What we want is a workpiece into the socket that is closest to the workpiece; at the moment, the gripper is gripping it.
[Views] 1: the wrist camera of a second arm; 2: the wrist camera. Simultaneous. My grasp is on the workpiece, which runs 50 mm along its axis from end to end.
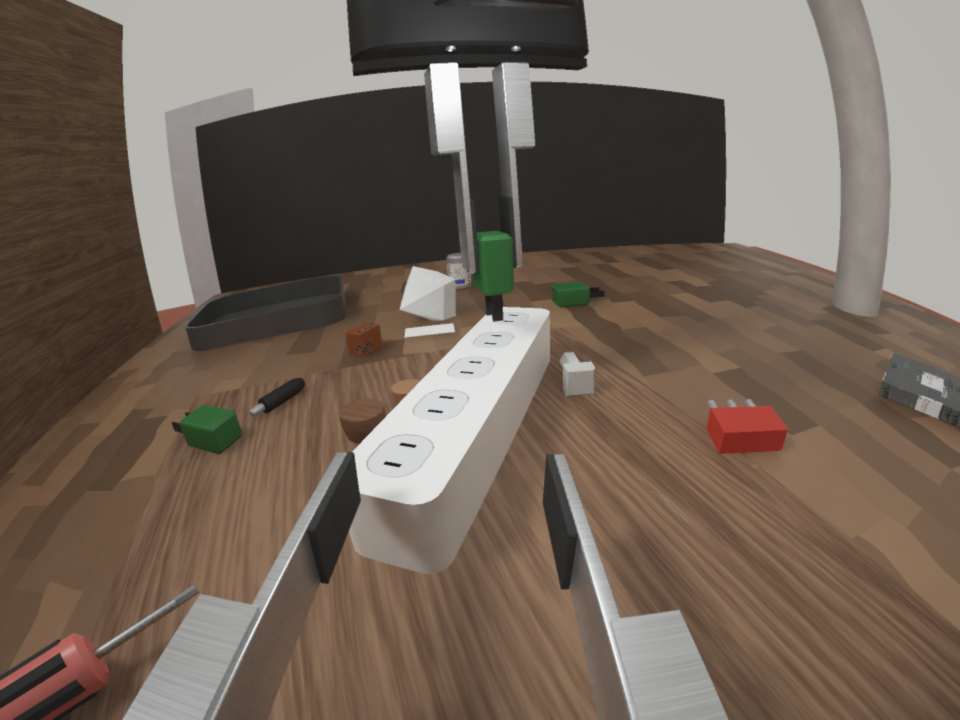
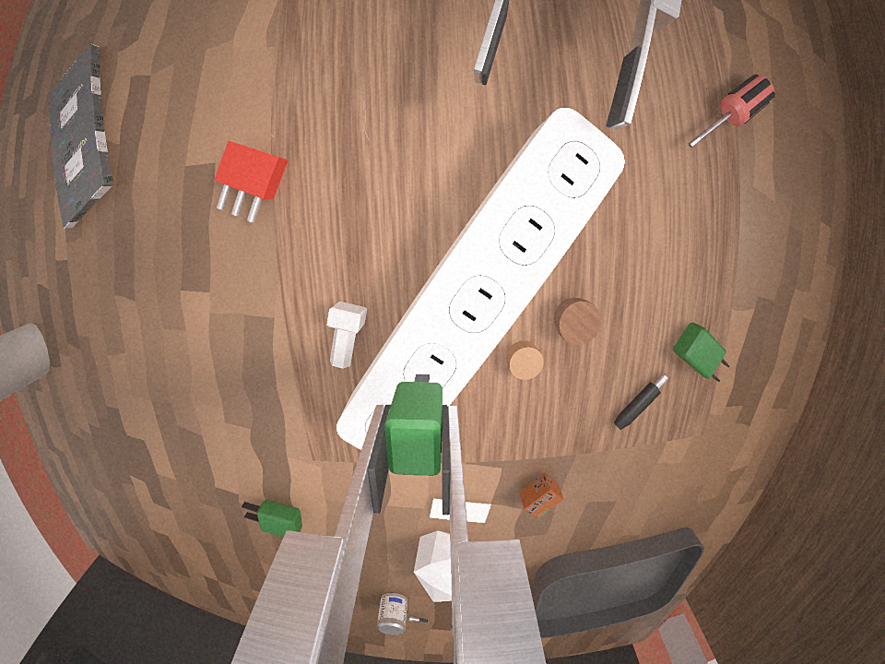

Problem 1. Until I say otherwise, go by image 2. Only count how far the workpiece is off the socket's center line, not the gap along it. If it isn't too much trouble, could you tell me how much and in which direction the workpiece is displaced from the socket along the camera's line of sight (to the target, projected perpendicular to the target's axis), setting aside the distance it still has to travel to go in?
4.4 mm away from the camera
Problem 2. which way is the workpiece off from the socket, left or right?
left
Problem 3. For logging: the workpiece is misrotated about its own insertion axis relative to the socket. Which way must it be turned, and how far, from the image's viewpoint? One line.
clockwise 34 degrees
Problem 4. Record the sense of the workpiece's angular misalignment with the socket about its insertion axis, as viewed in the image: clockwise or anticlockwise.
anticlockwise
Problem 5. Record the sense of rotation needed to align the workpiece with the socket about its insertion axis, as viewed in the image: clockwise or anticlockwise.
clockwise
